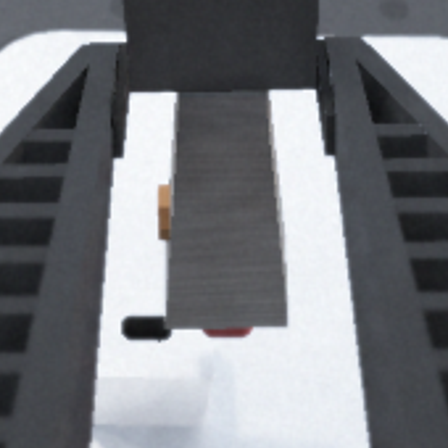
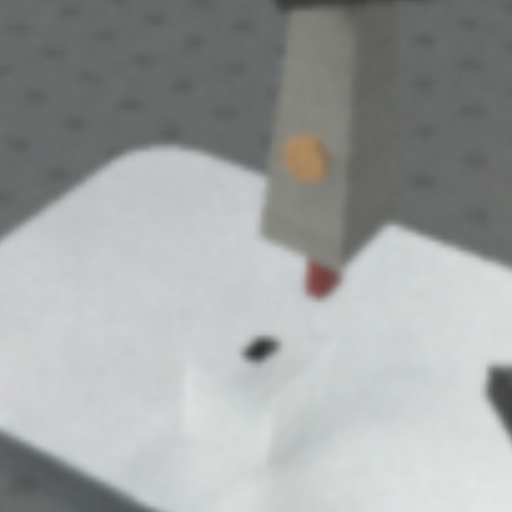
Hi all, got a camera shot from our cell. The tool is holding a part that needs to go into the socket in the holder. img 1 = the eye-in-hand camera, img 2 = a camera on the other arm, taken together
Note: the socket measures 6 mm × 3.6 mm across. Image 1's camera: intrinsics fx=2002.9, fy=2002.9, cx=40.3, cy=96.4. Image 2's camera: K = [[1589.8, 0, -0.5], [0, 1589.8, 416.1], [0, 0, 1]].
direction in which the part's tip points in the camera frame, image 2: [0.08, 0.71, 0.70]

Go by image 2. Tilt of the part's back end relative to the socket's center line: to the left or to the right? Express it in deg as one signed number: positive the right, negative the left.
-3

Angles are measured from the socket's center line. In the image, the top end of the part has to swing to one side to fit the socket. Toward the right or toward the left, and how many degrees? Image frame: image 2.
Toward the right, 3°
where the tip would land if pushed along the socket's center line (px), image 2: (317,326)
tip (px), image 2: (323,286)
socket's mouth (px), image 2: (260,349)

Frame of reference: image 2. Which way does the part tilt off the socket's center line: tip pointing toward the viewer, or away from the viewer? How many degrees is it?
5° away

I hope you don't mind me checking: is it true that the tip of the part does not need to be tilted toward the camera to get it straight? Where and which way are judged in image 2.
No
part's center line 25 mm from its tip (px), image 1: (224,202)
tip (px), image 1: (226,326)
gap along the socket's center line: 6 mm
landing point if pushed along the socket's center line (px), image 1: (221,353)
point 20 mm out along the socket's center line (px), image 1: (157,235)
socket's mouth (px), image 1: (146,328)
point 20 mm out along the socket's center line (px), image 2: (276,216)
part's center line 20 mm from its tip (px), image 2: (333,156)

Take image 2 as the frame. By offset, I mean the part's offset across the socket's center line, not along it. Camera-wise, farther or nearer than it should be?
Farther

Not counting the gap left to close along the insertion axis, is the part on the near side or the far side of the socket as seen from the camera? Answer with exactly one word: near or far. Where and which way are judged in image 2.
far
